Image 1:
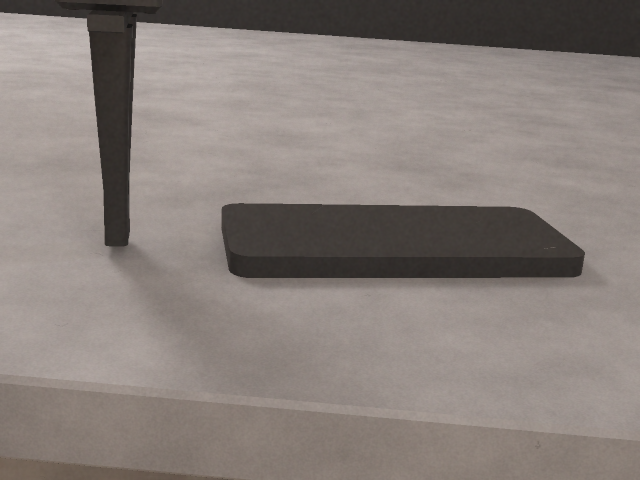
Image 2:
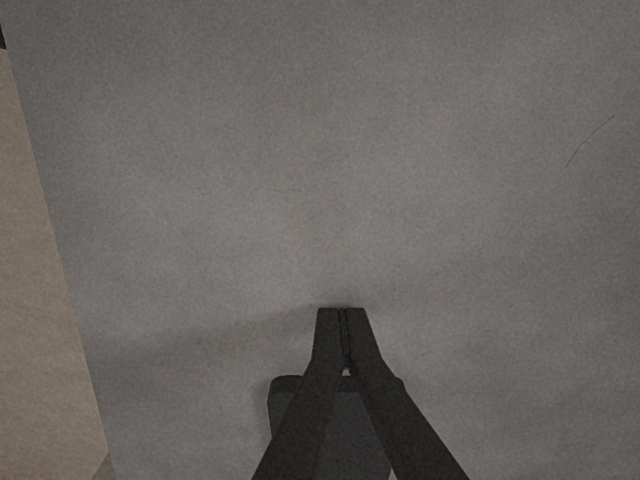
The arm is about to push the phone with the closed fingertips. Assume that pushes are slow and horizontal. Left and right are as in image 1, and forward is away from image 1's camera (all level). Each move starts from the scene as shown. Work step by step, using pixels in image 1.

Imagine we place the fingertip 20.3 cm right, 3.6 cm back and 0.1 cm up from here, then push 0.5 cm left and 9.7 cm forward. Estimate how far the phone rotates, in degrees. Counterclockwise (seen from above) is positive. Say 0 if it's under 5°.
Center of mass: (395, 238)
Path: (604, 294) to (535, 221)
Looking along the push, its line passes 7.6 cm right of the center of mass.
Pushing on the right turns it counterclockwise.
Answer: 35

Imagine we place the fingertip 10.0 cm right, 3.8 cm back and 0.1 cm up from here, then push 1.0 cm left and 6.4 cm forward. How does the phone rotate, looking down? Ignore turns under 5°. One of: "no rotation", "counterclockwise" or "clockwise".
Center of mass: (395, 238)
Path: (349, 280) to (322, 229)
Looking along the push, its line passes 3.3 cm left of the center of mass.
Pushing on the left turns it clockwise.
Answer: clockwise

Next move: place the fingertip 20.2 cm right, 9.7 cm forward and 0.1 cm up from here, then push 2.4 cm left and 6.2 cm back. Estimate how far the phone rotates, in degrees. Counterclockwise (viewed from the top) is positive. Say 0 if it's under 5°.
Center of mass: (395, 238)
Path: (527, 201) to (506, 234)
Looking along the push, its line passes 4.5 cm left of the center of mass.
Pushing on the left turns it clockwise.
Answer: -17

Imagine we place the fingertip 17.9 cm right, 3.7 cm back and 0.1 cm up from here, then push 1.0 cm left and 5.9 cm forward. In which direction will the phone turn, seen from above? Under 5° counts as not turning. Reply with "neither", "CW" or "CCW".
Center of mass: (395, 238)
Path: (546, 292) to (494, 243)
Looking along the push, its line passes 4.5 cm right of the center of mass.
Pushing on the right turns it counterclockwise.
Answer: CCW

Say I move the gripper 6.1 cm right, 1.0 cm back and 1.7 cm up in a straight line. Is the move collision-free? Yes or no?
Path of the gripper's tip: (117, 238) to (257, 215)
Height above the table: 0.4 cm to 2.1 cm
Nothing is in the way.
Answer: Yes

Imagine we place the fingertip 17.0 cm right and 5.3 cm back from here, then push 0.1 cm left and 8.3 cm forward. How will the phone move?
Center of mass: (395, 238)
Path: (532, 308) to (489, 238)
Looking along the push, its line passes 4.5 cm right of the center of mass.
Pushing on the right turns it counterclockwise.
Answer: It slides, and turns counterclockwise by about 30° (seen from above).
